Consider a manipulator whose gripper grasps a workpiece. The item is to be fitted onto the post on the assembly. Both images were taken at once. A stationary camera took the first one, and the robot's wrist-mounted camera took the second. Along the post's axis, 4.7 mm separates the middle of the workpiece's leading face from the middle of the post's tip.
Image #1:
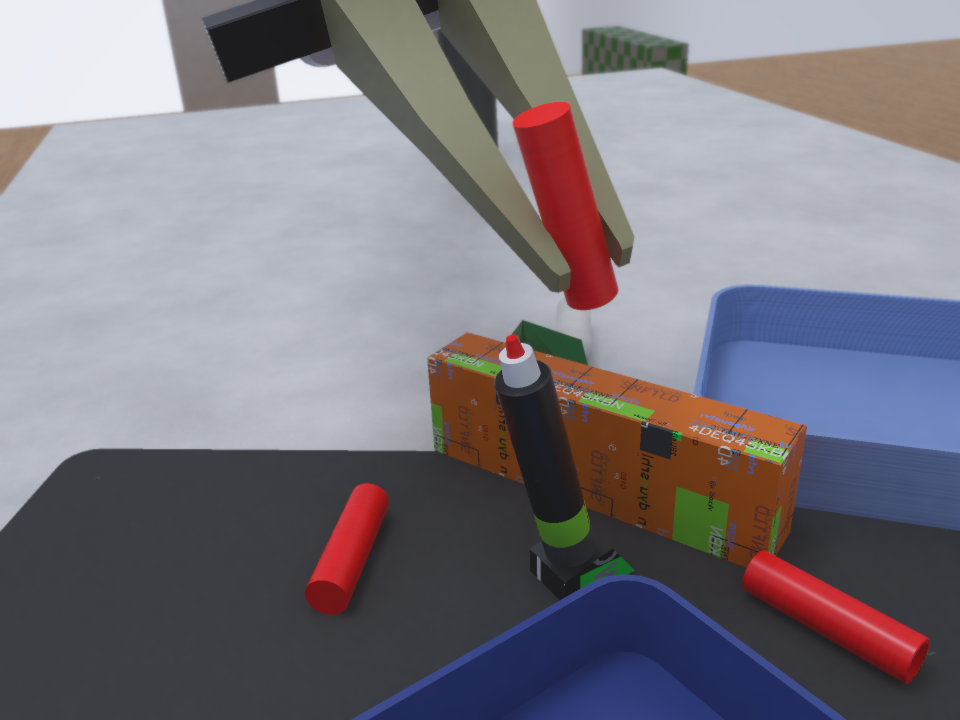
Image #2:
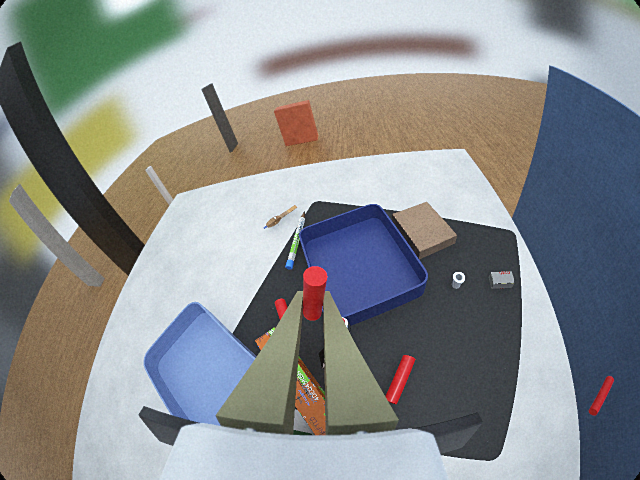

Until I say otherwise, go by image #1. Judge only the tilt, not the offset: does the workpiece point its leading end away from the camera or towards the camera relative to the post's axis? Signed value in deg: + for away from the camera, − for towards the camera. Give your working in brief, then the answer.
If it were straight, the workpiece would be seen about 58° from end-on
It's seen about 60° from end-on
Its tail end leans 60 - 58 = 2° away from the camera, so its leading end points towards the camera
So: -2
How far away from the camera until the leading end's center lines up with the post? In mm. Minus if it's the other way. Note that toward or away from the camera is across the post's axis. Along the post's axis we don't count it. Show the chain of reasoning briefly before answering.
Image #1: leading end at (592, 296), post at (511, 337)
Image #2: leading end at (312, 312), post at (342, 319)
Let g be the gap along the axis, d the offset away from image #1's camera, and s the offset to the right in image #1
s ≈ 24.3 mm
In image #1 it looks 5.0 mm out along the axis: 0.84 g + 0.55 d - 0.03 s = 5.0
In image #2 it looks 0.7 mm out along the axis: 0.46 g - 0.89 d + 0.06 s = 0.7
Solving: g = 4.7 mm, d = 3.3 mm
So: -3.3
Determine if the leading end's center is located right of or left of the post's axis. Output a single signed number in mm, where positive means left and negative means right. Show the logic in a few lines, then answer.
Leading end at (592, 296), post at (511, 337)
Gap along the axis ≈ 4.7 mm
Pushed straight on, it lands at (595, 310)
Its miss has a component of 88.3 px right
Scale that way ≈ 3.63 px/mm
Offset = 88.3 / 3.63 = 24.3 mm
So: -24.3
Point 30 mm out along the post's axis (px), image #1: (484, 243)
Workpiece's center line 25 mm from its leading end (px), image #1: (569, 215)
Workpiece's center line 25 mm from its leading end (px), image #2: (313, 297)
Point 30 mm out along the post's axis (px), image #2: (346, 300)
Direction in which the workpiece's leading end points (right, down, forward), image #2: [-0.06, 0.67, 0.74]
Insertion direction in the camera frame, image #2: [-0.02, 0.71, 0.71]
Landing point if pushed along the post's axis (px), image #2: (312, 315)
